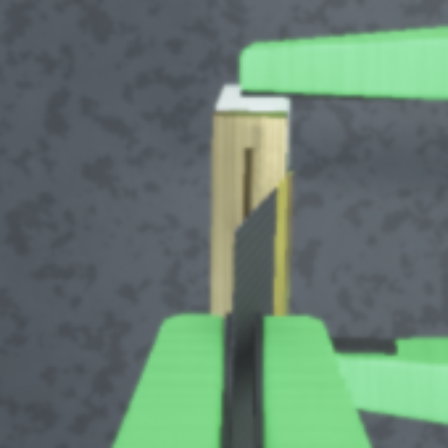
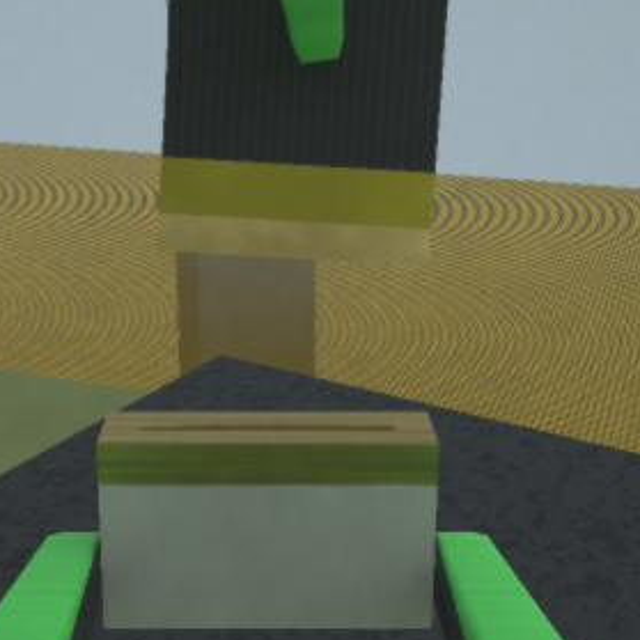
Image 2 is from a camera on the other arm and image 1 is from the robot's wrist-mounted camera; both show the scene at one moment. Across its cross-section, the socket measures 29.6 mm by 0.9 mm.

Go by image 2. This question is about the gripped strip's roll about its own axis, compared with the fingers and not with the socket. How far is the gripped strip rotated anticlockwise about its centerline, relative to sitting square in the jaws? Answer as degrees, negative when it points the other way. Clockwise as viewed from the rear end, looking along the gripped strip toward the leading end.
-1

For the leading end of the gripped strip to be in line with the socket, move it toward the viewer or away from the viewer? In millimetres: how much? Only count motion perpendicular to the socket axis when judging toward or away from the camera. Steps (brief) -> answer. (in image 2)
Image 2: leading end at (292, 258), socket at (267, 427)
Image 1: leading end at (287, 288), socket at (246, 252)
Let g be the gap along the axis, d the offset away from image 2's camera, and s the offset to the right in image 2
s ≈ 2.8 mm
In image 2 it looks 18.0 mm out along the axis: 0.92 g + 0.38 d = 18.0
In image 1 it looks 5.7 mm across the axis (right is positive): -0.99 d - 0.14 s = 5.7
Solving: g = 22.1 mm, d = -6.2 mm
Final answer: away, 6.2 mm

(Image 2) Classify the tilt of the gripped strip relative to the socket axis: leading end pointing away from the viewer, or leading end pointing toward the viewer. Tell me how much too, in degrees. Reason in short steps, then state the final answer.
If it were straight, the gripped strip would be seen about 76° from end-on
It's seen about 85° from end-on
Its rear end leans 85 - 76 = 9° away from the viewer, so its leading end points toward the viewer
Final answer: toward, 9°

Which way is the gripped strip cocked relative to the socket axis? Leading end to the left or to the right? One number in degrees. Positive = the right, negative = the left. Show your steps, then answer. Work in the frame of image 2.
Leading end at (292, 258)
10 mm back along its center line: (298, 165)
If it were straight, that would be at (293, 166)
The difference has a component of 5.4 px to the right
At about 9.43 px/mm, that's 5.4 / 9.43 = 0.6 mm
Its rear end leans asin(0.6 / 10) = 3° that way, so its leading end points to the left
Final answer: -3
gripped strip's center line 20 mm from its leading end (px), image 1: (255, 337)
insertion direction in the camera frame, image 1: [0.05, -0.15, 0.99]
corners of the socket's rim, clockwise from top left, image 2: (145, 425), (390, 425), (390, 428), (144, 428)
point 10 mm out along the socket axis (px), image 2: (267, 346)
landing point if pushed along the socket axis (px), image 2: (291, 448)
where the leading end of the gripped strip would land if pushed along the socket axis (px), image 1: (291, 235)

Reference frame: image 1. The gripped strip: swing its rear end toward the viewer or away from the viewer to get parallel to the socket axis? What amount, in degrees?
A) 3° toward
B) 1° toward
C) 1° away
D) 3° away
D

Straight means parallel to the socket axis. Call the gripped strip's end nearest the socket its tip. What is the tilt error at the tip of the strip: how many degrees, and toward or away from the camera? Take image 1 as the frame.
3° away from the camera

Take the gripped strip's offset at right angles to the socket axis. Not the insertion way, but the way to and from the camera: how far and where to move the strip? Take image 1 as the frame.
3.3 mm farther from the camera

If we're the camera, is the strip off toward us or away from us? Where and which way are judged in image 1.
toward us

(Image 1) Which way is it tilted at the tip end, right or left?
right
